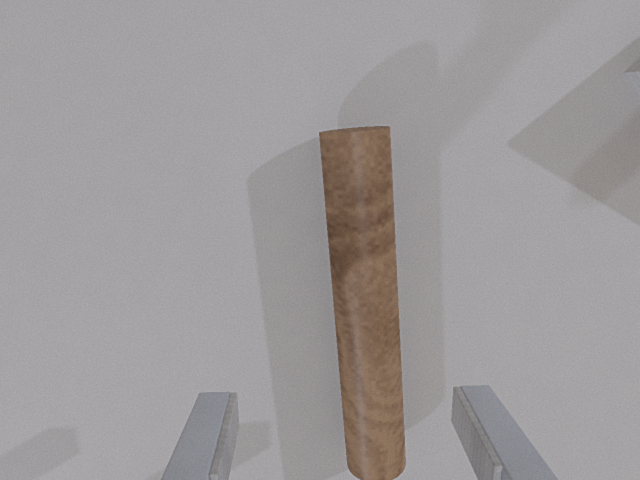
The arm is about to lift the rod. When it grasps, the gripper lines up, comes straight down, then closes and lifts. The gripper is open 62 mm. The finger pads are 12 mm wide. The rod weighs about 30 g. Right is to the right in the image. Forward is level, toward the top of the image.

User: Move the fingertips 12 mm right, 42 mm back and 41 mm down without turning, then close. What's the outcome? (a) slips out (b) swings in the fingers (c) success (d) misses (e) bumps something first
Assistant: c

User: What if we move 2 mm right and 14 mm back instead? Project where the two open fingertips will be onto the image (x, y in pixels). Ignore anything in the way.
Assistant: [246, 450] and [454, 444]
